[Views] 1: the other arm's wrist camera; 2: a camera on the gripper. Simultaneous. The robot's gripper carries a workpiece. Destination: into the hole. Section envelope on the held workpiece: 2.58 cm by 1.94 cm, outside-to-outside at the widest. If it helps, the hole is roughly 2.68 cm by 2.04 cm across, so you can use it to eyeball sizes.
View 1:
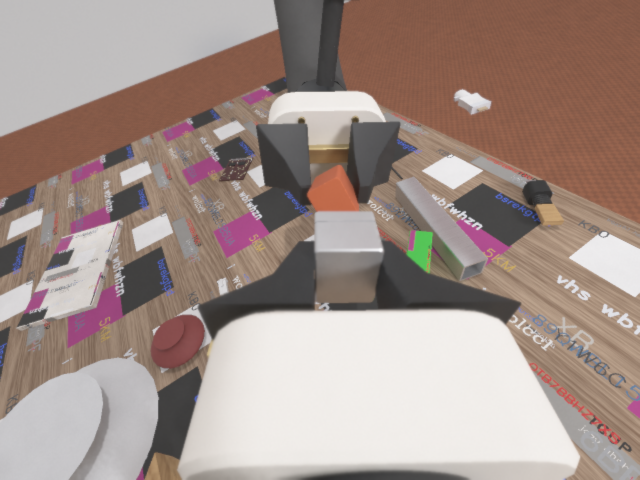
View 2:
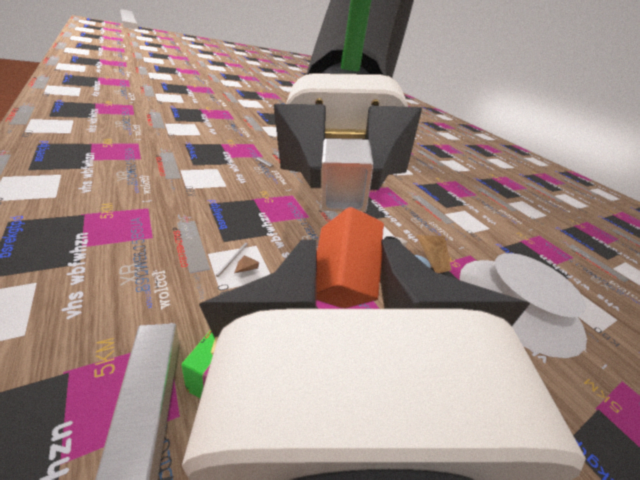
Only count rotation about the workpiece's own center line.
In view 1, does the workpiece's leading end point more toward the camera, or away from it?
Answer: Toward

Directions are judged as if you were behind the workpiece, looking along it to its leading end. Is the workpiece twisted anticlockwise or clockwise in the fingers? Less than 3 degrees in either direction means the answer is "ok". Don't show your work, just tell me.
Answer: Clockwise

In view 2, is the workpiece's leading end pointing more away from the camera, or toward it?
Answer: Away

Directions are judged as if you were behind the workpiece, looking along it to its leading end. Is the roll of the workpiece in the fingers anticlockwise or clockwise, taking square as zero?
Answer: Clockwise

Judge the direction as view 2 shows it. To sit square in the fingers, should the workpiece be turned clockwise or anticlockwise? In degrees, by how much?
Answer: Anticlockwise, 29 degrees
